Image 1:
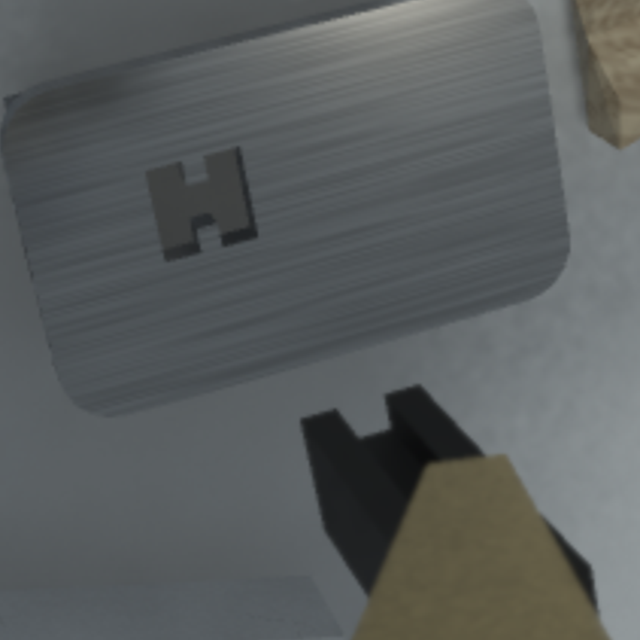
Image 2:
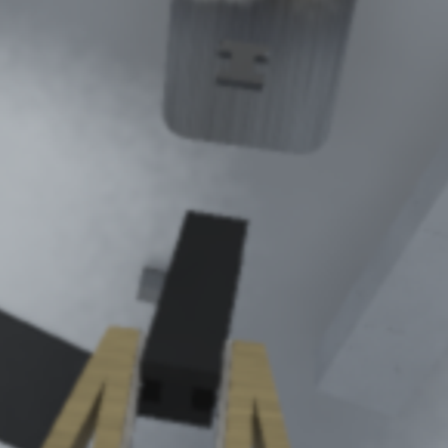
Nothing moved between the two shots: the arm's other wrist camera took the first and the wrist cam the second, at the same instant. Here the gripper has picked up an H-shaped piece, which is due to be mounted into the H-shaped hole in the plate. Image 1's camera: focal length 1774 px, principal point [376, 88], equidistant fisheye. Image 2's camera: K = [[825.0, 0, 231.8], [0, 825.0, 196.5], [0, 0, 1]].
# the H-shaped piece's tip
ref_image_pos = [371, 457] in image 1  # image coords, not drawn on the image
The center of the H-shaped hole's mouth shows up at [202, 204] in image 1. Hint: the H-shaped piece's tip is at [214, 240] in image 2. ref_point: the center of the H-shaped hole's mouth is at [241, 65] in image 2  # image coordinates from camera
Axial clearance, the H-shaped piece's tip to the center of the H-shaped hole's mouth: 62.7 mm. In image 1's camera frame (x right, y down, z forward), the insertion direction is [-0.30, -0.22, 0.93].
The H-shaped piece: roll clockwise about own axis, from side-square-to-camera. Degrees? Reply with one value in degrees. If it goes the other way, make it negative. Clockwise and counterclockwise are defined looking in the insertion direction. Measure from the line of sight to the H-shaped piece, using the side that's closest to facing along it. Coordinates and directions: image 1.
23
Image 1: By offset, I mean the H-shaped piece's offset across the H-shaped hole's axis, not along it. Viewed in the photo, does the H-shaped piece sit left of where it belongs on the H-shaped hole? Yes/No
Yes
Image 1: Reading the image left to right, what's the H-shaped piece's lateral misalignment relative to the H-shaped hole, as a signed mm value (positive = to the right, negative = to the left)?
-1 mm
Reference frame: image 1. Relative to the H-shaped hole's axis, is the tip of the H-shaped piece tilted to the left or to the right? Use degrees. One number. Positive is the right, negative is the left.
1
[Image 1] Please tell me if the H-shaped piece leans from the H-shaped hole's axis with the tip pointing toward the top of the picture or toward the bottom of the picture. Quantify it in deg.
3° down
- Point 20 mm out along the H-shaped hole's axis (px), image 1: [246, 265]
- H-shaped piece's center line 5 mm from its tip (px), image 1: [392, 484]
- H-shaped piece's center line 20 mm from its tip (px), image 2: [192, 330]
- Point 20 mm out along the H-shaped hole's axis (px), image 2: [235, 107]
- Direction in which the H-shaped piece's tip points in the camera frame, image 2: [0.12, -0.52, 0.85]
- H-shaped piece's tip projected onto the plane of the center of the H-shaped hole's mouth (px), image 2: [241, 70]
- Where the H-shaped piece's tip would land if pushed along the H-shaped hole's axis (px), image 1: [193, 207]
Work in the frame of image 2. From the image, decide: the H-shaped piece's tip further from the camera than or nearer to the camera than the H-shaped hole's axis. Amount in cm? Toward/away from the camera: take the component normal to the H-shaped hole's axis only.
0.1 cm further
